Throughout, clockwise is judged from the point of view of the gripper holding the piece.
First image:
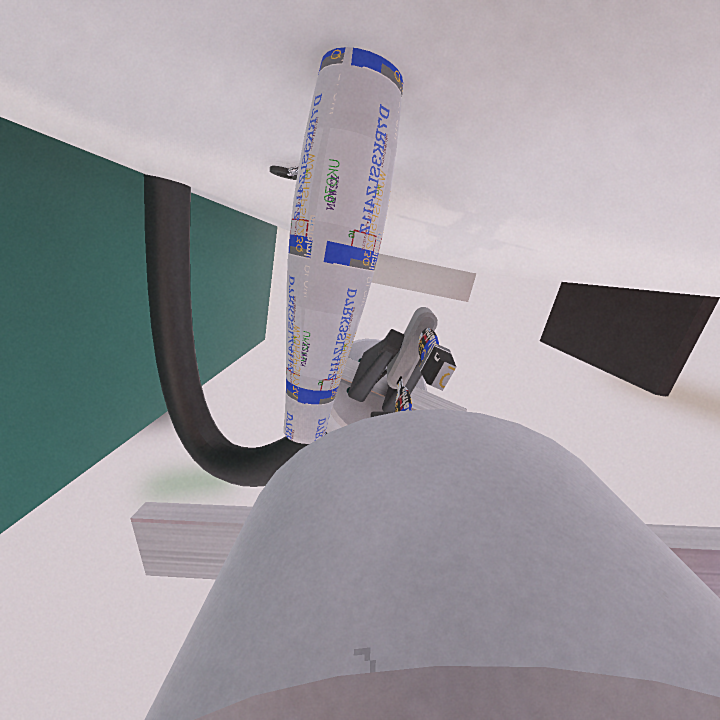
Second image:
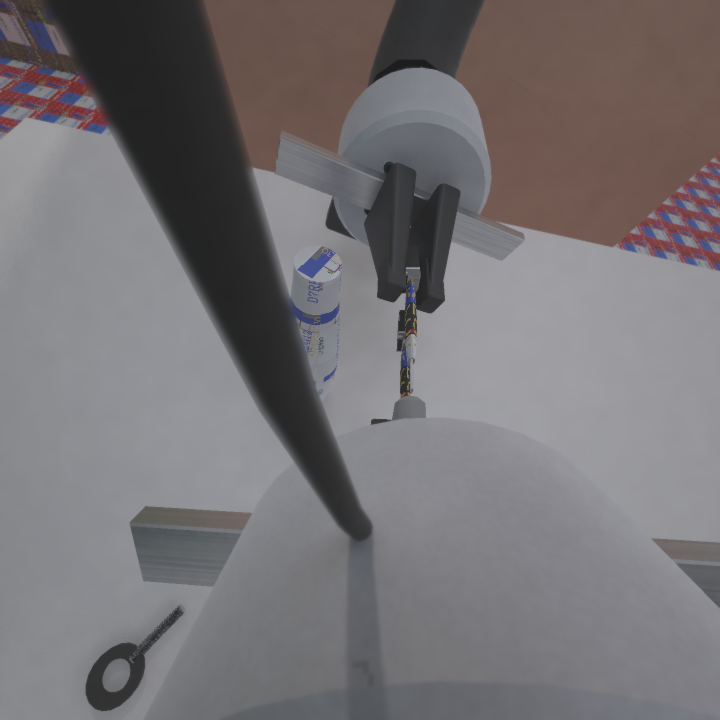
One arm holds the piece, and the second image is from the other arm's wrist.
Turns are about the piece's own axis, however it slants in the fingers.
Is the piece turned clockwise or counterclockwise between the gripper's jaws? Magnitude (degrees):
24 degrees clockwise

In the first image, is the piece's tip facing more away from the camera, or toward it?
away
